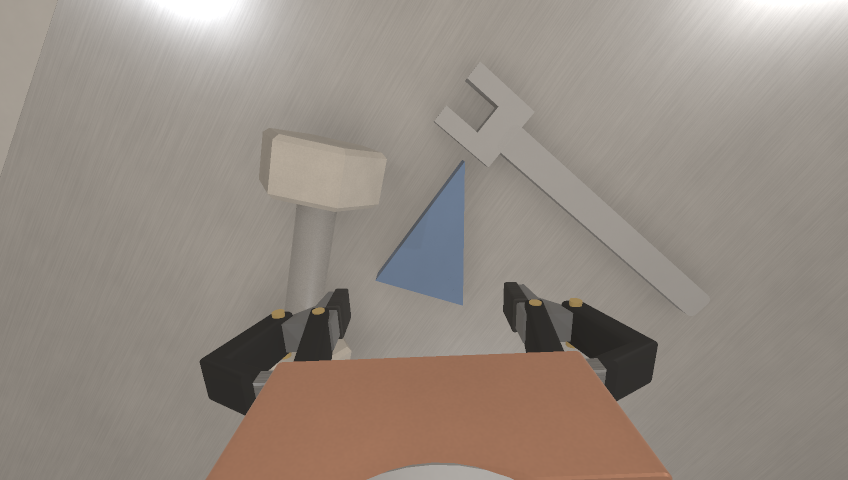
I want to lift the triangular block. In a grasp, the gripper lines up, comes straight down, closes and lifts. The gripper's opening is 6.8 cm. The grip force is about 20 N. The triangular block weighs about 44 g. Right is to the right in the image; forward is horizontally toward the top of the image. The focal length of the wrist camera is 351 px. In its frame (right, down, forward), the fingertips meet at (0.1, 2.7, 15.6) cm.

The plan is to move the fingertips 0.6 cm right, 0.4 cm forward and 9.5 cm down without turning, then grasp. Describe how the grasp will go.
It's held firmly, and lifts cleanly.

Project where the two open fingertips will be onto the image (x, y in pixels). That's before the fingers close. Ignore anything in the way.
(383, 235) and (481, 231)

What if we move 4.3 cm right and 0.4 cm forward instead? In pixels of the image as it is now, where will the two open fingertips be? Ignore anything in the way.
(446, 295) and (600, 289)

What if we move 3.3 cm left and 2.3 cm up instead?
(251, 331) and (430, 324)

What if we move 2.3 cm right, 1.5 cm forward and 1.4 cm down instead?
(401, 260) and (546, 254)

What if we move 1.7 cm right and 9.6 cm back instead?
(393, 469) and (524, 464)

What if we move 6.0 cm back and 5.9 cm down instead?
(372, 345) and (476, 341)

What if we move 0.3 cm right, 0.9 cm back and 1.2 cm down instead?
(361, 309) and (501, 304)

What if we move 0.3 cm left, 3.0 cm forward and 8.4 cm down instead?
(367, 202) and (472, 198)

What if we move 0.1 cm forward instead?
(349, 300) and (503, 294)
